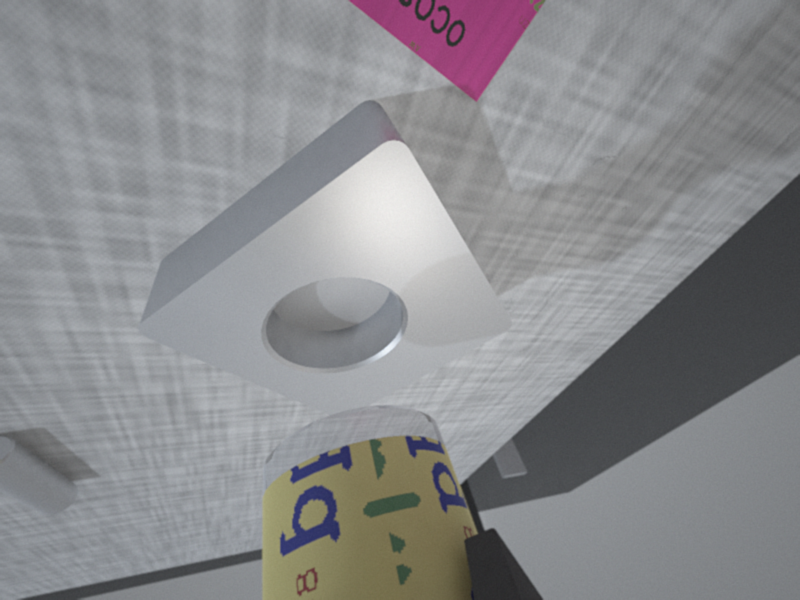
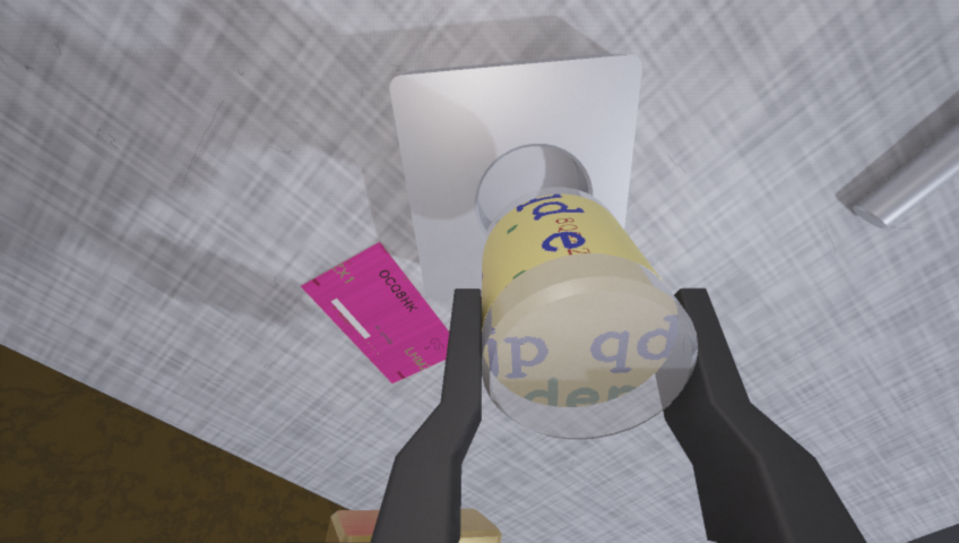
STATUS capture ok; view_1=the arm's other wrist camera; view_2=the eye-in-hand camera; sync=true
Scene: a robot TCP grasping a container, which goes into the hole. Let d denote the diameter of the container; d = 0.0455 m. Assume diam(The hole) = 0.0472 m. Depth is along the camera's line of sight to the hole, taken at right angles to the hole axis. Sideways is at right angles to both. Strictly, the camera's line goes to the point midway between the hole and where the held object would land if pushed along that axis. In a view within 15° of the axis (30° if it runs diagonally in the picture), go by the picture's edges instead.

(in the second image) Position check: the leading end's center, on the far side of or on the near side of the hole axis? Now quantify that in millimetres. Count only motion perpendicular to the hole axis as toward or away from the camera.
Far side, 1.3 mm
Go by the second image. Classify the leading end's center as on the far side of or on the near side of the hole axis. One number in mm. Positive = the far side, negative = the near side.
1.3
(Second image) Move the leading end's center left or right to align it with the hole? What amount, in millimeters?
Right, 0.5 mm
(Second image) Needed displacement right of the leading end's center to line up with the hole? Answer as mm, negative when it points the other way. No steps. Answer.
0.5
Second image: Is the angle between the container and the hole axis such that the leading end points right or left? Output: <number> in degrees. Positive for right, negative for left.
1
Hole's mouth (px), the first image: [338, 331]
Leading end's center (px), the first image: [354, 447]
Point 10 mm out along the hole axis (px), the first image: [342, 355]
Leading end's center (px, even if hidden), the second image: [550, 251]
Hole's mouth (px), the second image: [533, 204]
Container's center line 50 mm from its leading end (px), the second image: [582, 352]
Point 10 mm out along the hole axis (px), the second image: [537, 212]
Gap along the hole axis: 41.3 mm
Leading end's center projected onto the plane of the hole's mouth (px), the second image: [533, 207]
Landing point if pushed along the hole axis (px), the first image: [336, 329]
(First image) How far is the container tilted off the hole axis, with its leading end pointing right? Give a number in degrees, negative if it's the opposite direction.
-1
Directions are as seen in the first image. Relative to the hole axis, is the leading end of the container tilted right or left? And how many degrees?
Left, 1°
